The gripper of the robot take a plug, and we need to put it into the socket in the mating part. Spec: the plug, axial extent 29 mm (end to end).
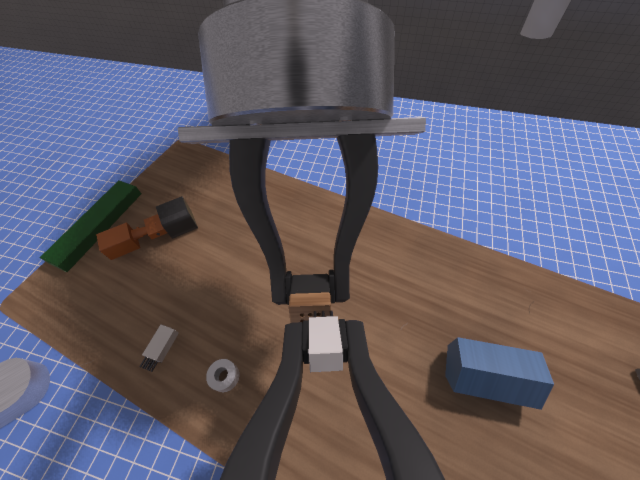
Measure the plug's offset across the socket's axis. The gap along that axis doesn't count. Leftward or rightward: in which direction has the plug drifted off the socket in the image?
Rightward
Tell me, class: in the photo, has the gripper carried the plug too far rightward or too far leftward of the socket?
It has carried it too far rightward.
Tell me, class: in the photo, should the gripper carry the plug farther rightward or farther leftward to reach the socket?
It should carry it farther leftward.
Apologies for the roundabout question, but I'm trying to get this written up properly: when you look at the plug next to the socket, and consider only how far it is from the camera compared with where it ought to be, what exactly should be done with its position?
Move it farther from the camera
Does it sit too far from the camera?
No.
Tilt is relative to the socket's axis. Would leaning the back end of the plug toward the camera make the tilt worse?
Yes
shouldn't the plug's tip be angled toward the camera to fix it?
yes
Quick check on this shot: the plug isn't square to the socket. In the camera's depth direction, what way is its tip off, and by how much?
Away from the camera, 10°
